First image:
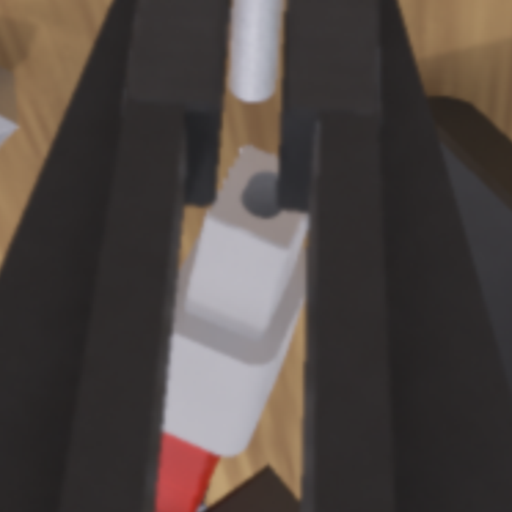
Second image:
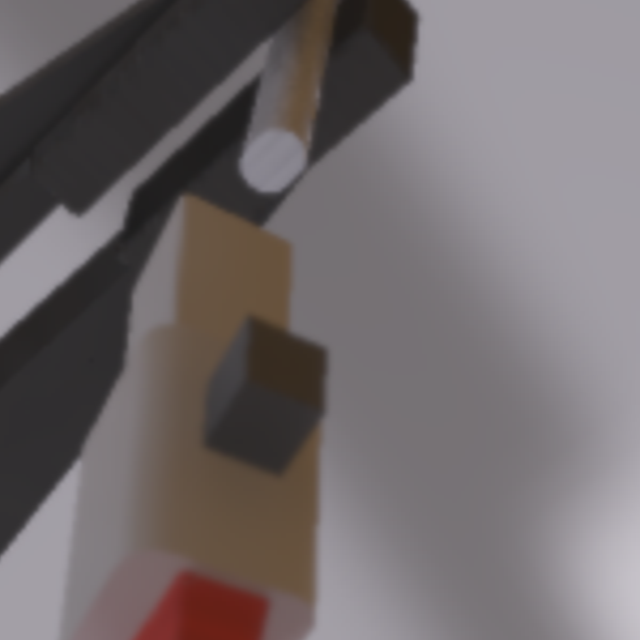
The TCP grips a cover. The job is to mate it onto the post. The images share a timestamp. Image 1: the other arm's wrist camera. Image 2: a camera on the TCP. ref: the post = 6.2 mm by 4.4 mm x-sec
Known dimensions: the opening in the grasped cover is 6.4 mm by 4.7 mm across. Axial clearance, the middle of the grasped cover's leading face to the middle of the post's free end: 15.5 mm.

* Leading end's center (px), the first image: (266, 194)
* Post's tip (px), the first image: (253, 78)
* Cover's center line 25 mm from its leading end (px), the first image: (228, 326)
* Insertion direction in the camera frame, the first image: [0.06, -0.75, -0.66]
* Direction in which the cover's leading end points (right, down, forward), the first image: [0.19, -0.73, -0.66]
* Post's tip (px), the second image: (273, 161)
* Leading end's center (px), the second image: (212, 269)
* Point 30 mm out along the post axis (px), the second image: (220, 394)
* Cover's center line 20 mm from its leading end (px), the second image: (197, 460)
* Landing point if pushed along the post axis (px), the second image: (239, 157)
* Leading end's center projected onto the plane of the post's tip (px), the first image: (273, 94)

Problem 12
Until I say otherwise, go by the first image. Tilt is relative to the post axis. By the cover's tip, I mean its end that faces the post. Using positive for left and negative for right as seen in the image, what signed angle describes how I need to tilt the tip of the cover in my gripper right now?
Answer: 7°

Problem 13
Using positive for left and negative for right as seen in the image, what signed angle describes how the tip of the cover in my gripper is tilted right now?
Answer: -7°

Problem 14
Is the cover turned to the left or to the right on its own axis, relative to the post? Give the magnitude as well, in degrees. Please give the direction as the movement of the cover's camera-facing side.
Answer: 16 degrees left

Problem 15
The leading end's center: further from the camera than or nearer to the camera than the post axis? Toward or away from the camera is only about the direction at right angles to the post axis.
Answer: Nearer

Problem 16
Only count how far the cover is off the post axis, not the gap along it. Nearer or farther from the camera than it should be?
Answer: nearer

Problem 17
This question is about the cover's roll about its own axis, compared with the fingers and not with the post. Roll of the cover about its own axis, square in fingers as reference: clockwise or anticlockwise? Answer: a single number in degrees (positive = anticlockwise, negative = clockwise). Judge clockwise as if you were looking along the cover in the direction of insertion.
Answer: -29

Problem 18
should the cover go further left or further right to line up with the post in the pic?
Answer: further left

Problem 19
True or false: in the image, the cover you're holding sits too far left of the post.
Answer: False
